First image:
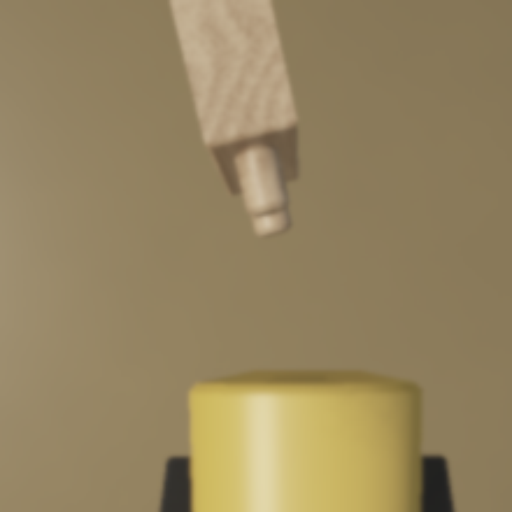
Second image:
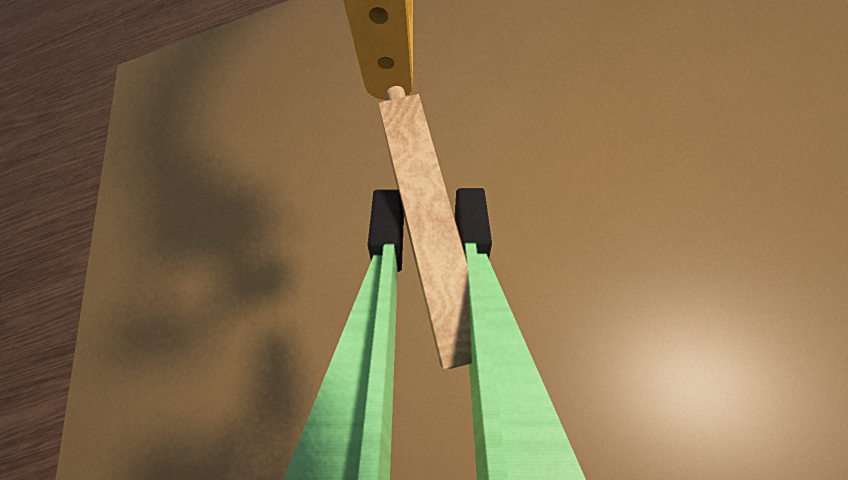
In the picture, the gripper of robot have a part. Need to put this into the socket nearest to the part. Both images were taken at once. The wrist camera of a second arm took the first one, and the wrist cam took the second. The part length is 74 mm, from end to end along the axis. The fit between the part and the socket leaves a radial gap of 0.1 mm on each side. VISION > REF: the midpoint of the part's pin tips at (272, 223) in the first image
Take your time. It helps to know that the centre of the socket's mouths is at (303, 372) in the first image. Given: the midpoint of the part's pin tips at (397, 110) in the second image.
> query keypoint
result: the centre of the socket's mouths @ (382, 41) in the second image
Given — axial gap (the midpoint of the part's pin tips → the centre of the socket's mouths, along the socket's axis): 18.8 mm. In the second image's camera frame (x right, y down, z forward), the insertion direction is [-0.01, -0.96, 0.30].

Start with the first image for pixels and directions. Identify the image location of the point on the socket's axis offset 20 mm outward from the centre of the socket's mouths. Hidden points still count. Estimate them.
(302, 204)

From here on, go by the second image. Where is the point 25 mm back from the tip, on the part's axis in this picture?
(416, 184)

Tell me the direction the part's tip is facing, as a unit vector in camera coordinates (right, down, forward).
[-0.24, -0.93, 0.29]

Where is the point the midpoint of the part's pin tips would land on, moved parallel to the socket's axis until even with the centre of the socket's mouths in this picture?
(397, 59)

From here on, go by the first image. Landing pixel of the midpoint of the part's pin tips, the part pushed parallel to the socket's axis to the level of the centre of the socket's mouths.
(274, 371)

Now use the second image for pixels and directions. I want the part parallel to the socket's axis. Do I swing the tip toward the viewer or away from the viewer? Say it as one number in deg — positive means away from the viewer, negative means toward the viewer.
-1

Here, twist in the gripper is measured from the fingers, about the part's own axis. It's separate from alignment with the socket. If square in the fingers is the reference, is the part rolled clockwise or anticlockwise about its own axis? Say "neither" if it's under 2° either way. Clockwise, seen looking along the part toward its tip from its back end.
neither

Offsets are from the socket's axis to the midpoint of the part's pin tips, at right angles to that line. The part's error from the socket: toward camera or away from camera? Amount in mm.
Away from camera, 6.9 mm.

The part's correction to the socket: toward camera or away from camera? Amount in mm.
Toward camera, 6.9 mm.

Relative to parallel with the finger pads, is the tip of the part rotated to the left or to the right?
left
